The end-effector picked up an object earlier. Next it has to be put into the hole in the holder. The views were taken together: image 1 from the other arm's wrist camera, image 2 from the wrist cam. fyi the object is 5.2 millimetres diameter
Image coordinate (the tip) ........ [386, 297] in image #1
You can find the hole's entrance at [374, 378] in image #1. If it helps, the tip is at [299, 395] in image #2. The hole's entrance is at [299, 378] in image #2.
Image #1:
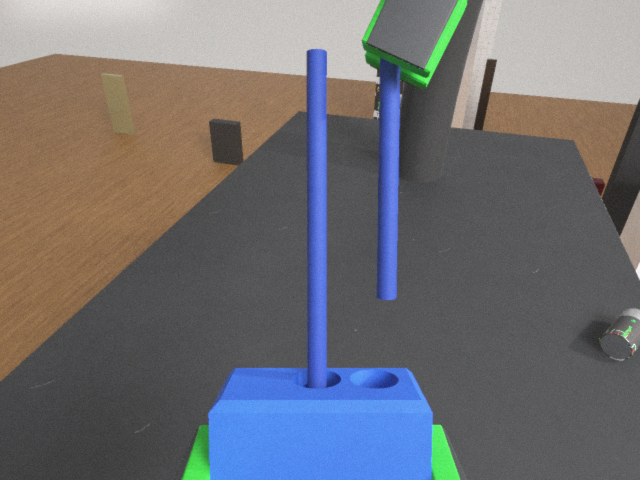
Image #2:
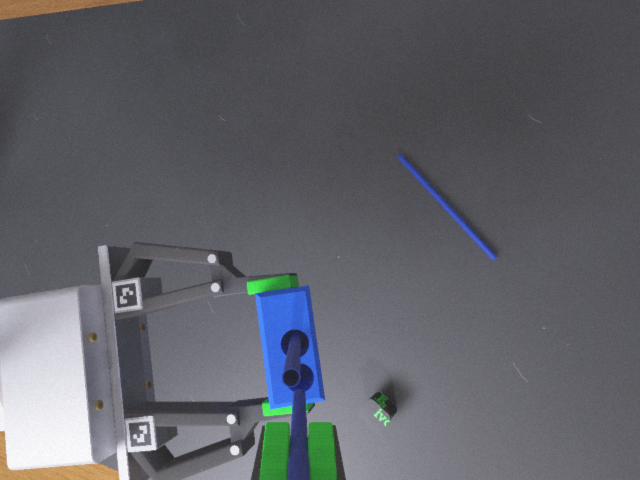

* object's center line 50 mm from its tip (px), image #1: [389, 107]
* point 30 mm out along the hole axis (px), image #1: [375, 270]
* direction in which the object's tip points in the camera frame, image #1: [0.00, 1.00, 0.09]
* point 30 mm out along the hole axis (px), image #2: [299, 391]
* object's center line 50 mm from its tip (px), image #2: [298, 431]
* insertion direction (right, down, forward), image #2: [-0.04, 0.11, 0.99]
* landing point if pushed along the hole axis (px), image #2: [299, 384]
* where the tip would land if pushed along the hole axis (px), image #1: [385, 379]
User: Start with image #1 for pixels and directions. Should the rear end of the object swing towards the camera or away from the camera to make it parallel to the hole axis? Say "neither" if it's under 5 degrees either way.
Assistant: neither
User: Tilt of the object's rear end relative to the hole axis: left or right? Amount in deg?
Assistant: 0 degrees
